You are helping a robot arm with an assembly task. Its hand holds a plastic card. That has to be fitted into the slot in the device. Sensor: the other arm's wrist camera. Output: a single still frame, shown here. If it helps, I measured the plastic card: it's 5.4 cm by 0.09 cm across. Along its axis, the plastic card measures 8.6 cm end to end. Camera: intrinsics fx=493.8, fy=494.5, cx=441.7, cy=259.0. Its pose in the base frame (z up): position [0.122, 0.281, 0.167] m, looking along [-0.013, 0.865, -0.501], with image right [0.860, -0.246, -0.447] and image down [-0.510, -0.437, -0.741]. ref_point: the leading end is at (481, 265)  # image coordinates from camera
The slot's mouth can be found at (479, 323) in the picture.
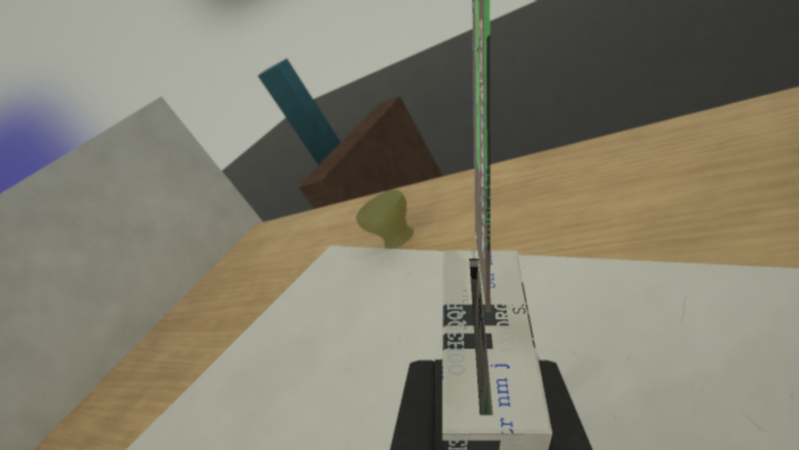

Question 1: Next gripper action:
Tilt the plastic card's rear end 4 degrees right and 20 degrees to the near side, pivoting on its leading end. Then push it straight in.
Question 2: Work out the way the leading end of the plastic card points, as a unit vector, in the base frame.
[-0.46, -0.14, -0.88]
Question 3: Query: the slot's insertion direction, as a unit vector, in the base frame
[-0.41, 0.20, -0.89]
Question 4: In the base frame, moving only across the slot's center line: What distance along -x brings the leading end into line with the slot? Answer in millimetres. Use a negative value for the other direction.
-0.1
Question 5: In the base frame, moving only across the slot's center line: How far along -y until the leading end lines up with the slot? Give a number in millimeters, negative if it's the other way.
0.7
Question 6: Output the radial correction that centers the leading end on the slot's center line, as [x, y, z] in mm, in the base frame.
[0.1, -0.7, -0.2]
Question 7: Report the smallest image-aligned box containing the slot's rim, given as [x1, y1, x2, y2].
[468, 258, 493, 415]
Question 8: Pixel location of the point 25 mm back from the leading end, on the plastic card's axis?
(480, 162)
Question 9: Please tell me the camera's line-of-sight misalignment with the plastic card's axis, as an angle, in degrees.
70
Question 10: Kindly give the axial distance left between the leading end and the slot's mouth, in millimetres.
19.7
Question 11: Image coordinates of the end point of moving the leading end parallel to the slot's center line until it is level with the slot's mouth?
(477, 322)
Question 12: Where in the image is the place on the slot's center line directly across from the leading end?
(482, 267)
